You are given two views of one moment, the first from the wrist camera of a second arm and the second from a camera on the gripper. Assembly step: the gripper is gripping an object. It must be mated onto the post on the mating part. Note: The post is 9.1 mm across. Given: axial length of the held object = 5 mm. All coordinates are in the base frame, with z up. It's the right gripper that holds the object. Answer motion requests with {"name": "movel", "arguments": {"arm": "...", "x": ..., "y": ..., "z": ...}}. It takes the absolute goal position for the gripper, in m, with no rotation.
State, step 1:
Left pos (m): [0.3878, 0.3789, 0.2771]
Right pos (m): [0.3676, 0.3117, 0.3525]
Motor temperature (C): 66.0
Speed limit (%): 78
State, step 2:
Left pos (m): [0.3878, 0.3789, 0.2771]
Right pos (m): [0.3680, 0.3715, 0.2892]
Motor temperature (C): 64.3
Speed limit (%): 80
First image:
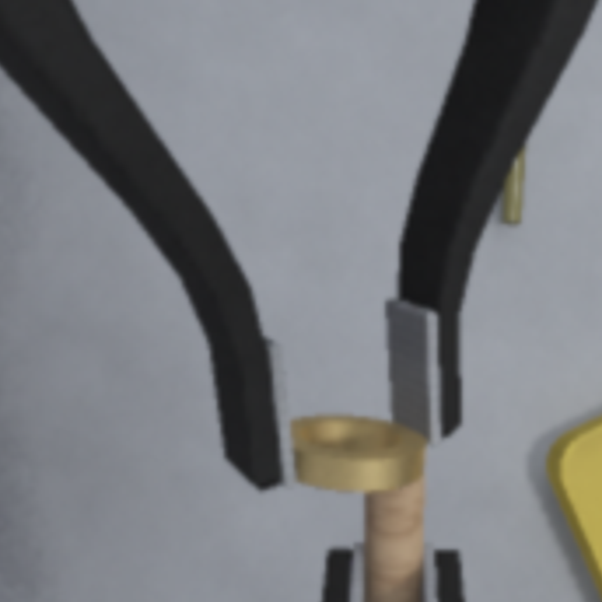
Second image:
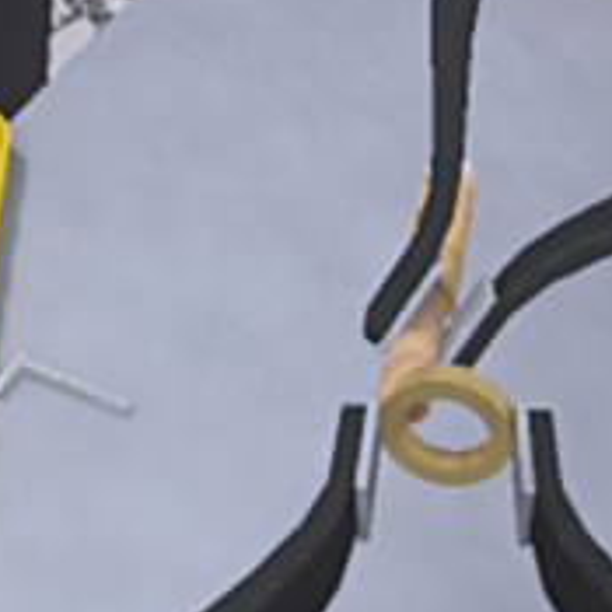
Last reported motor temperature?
64.3 C
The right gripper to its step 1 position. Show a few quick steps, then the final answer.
Now at [0.3680, 0.3715, 0.2892]
Move by [-0.0004, -0.0598, 0.0633]
x: 0.3680 - 0.0004 = 0.3676
y: 0.3715 - 0.0598 = 0.3117
z: 0.2892 + 0.0633 = 0.3525
Final answer: {"name": "movel", "arguments": {"arm": "right", "x": 0.3676, "y": 0.3117, "z": 0.3525}}
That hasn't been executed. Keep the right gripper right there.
{"name": "movel", "arguments": {"arm": "right", "x": 0.3680, "y": 0.3715, "z": 0.2892}}
